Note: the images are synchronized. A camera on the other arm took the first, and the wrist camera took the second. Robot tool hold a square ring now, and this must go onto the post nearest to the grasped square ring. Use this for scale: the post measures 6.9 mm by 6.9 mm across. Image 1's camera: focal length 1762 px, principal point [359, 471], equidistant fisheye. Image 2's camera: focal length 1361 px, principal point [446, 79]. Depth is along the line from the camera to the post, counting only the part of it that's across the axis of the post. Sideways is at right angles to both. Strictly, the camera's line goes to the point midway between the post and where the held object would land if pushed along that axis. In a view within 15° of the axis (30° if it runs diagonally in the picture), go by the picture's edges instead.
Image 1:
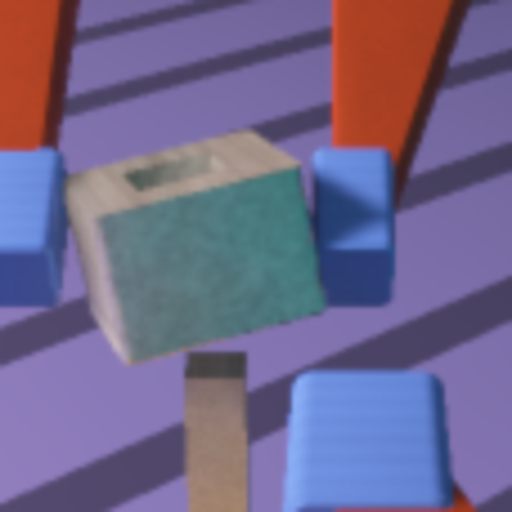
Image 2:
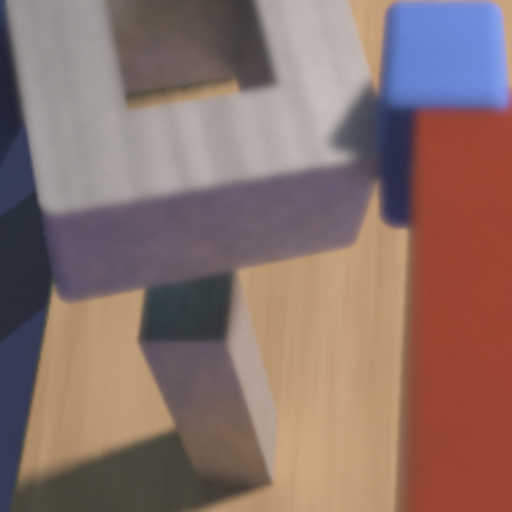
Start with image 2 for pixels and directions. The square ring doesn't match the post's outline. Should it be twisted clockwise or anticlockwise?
clockwise
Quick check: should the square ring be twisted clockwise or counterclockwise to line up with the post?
clockwise
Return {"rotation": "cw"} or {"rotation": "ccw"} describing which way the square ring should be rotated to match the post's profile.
{"rotation": "cw"}
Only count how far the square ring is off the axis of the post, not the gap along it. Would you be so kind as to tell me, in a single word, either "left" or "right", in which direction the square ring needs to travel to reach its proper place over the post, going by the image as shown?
left
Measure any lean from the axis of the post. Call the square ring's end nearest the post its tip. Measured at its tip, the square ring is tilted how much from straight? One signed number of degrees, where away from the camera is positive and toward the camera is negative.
+9°
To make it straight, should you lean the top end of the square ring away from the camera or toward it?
away
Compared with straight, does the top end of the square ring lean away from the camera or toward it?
toward
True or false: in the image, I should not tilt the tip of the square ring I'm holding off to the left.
True
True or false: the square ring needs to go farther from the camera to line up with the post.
False
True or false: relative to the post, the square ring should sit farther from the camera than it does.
False
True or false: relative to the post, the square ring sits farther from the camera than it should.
True
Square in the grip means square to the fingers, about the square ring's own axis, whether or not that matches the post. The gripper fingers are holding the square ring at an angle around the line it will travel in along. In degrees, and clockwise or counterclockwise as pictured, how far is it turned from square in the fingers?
16 degrees, counterclockwise
